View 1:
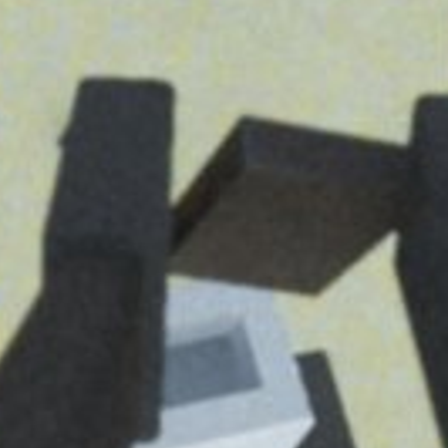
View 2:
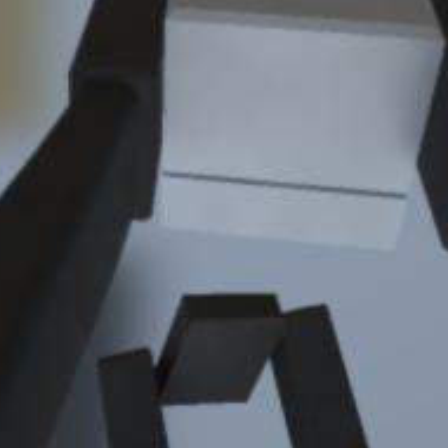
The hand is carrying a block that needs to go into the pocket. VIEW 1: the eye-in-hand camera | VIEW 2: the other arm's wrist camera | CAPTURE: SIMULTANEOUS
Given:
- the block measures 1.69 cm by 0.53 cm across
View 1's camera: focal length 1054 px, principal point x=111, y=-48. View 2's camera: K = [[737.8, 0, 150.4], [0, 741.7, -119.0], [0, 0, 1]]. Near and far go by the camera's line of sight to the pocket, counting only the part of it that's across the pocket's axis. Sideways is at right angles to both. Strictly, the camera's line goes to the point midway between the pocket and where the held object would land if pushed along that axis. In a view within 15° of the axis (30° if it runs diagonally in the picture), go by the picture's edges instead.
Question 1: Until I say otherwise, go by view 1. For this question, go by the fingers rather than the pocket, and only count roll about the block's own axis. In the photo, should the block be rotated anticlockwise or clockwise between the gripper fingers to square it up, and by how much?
It should be rotated 2° clockwise between the fingers.
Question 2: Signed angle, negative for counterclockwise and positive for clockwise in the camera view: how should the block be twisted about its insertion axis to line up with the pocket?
-15°
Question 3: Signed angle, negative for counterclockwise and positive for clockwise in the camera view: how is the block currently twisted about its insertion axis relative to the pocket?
15°
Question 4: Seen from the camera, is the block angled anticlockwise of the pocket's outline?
No
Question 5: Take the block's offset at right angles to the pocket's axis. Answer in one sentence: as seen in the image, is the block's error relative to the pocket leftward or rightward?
Its error is rightward.
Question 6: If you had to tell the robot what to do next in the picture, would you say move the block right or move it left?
I'd say move it left.
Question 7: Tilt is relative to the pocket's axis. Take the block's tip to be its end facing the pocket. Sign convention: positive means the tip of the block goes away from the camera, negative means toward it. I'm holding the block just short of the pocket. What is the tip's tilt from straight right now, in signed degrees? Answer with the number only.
-5
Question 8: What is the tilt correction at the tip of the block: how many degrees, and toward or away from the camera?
5° away from the camera
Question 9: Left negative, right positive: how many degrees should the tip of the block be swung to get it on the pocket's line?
11°
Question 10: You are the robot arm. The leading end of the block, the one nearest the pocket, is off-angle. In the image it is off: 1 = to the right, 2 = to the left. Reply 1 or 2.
2
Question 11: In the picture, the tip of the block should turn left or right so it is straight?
right
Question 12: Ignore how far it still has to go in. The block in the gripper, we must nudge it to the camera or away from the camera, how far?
To the camera, 2 mm.
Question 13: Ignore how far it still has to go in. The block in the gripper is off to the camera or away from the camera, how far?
Away from the camera, 2 mm.
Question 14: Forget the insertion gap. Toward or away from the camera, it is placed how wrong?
Too far away from the camera
